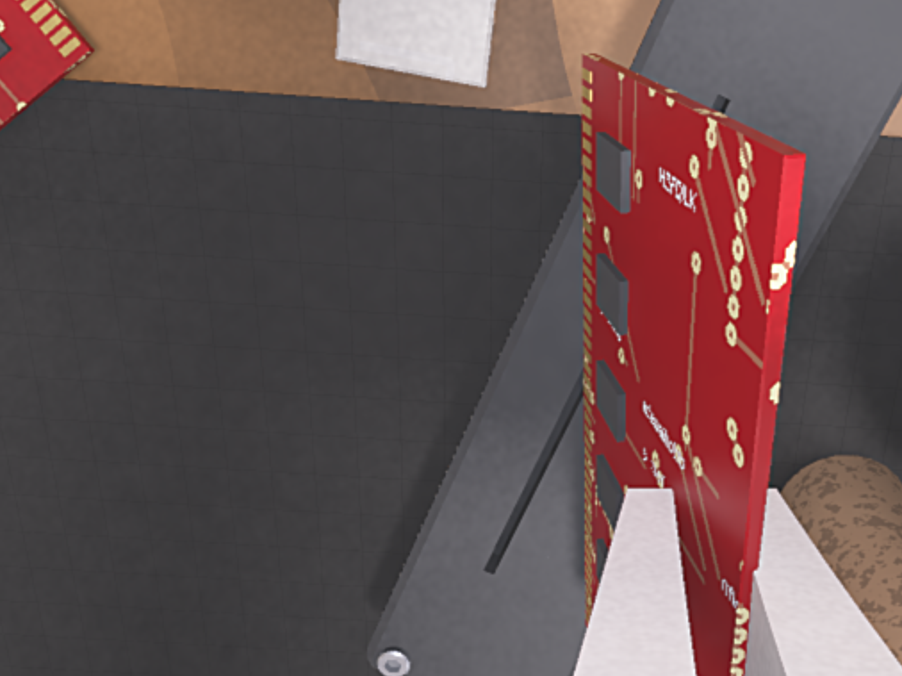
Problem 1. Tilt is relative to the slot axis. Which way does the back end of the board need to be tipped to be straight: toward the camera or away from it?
The back end needs to be tipped toward the camera.
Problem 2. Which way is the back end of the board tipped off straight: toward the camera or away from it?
The back end is tipped away from the camera.
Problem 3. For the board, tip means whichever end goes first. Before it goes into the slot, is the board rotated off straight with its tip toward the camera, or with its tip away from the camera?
It's rotated with its tip toward the camera.
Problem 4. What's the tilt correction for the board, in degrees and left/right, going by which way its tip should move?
19° right
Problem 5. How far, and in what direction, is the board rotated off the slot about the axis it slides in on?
26 degrees counterclockwise
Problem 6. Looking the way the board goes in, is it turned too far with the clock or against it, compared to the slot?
Against it
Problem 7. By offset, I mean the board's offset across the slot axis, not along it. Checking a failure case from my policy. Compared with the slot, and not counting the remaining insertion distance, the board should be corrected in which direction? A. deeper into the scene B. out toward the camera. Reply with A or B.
A
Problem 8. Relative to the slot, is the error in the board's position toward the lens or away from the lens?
Toward the lens
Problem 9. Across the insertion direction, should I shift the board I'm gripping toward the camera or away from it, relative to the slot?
I should shift it away from the camera.
